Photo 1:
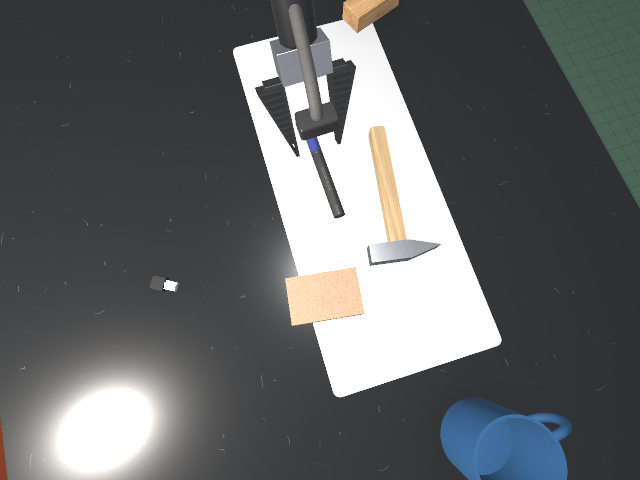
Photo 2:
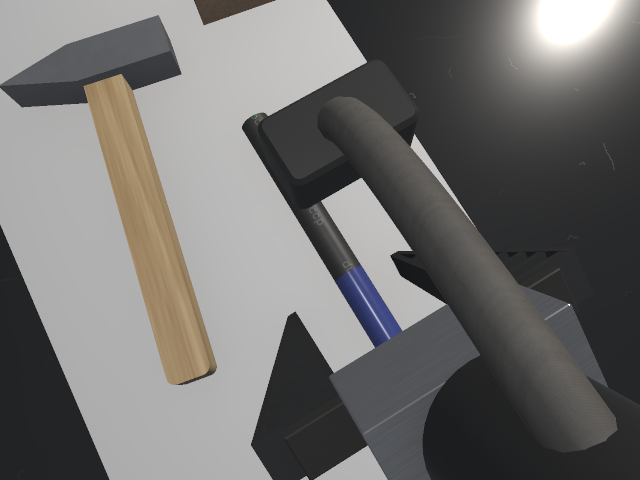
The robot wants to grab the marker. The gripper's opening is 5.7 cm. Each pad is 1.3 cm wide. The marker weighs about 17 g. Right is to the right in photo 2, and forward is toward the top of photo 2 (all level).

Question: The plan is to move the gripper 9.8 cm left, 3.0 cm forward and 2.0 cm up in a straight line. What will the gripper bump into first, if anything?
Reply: The marker
